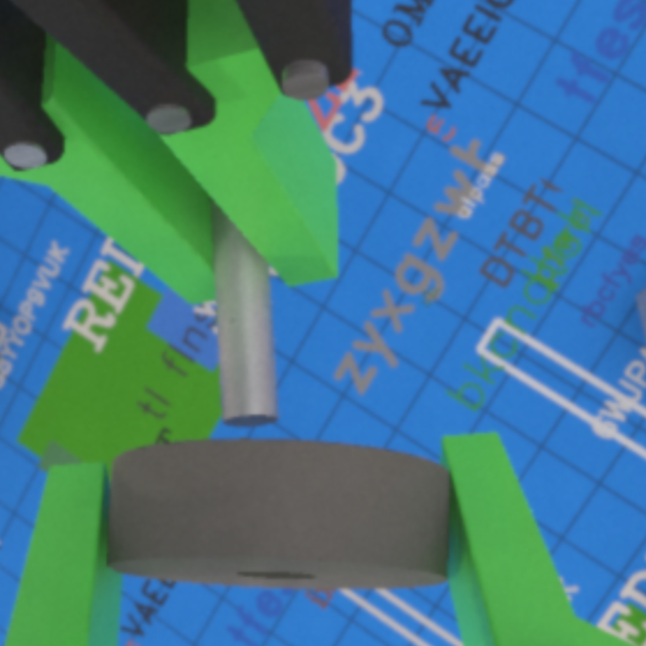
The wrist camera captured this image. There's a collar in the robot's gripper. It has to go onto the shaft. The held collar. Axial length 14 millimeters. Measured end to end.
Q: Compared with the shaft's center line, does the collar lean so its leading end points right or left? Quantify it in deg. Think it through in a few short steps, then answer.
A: Leading end at (280, 470)
10 mm back along its center line: (277, 546)
If it were straight, that would be at (285, 546)
The difference has a component of 7.7 px left
At about 7.75 px/mm, that's 7.7 / 7.75 = 1.0 mm
Its tail end leans asin(1.0 / 10) = 6° that way, so its leading end points right
So: right, 6°
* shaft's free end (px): (250, 420)
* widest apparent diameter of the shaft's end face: 56 px
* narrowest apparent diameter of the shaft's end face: 12 px
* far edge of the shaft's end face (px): (251, 426)
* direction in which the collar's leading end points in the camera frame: [0.04, -0.99, 0.15]
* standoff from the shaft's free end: 6.7 mm
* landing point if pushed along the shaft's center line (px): (277, 420)
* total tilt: 6°
